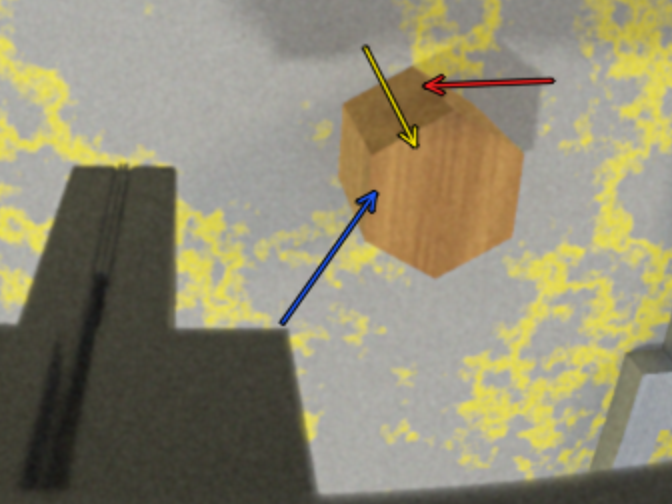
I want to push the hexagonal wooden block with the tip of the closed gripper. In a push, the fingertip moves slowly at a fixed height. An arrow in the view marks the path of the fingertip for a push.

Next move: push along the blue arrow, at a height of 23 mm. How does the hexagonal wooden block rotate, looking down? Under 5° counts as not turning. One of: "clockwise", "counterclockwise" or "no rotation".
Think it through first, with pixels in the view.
The push goes from [282, 322] to [374, 193].
In the view, it goes mostly up.
The center of mass is at [424, 167]. Projected to the push's height, it's at [428, 173].
The push's line passes left of the center of mass.
Pushing up, left of the center of mass, turns it clockwise.
Answer: clockwise
